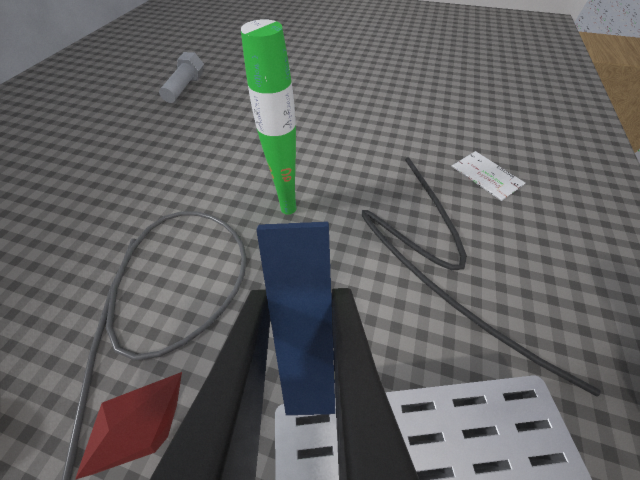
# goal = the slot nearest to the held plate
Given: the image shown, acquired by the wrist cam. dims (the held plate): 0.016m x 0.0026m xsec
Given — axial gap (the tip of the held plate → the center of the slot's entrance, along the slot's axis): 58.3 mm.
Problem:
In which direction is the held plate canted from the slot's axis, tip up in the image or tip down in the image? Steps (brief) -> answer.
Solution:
Tip at [310, 411]
50 mm back along its center line: [298, 284]
If it were straight, that would be at [301, 392]
The difference has a component of 115.0 px up in the image
At about 4.69 px/mm, that's 115.0 / 4.69 = 24.5 mm
Its tail end leans asin(24.5 / 50) = 29° that way, so its tip points down in the image
So: Down

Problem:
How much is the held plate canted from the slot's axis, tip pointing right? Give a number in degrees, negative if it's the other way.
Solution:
2

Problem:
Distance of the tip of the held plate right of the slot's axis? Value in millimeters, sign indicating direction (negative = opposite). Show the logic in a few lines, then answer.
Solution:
Tip at [310, 411], slot at [312, 419]
Gap along the axis ≈ 58.3 mm
Pushed straight in, it lands at [314, 419]
Its miss has a component of 1.8 px right
Scale that way ≈ 2.03 px/mm
Offset = 1.8 / 2.03 = 0.9 mm
So: 0.9

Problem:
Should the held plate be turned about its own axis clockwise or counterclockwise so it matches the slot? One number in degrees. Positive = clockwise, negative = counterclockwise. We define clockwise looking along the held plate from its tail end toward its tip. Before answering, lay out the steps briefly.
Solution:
Across its tip, its midline runs from [286, 412] to [335, 410]
Matched to the slot, that would run from [286, 414] to [335, 408]
So it's rolled about 5° clockwise
So: -5
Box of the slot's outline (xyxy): [295, 413, 330, 425]
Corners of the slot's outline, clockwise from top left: [295, 417], [329, 413], [330, 421], [296, 425]
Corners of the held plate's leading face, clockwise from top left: [286, 408], [335, 406], [335, 414], [285, 416]
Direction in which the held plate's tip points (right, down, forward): [0.05, 0.89, 0.44]
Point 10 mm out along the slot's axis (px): [312, 418]
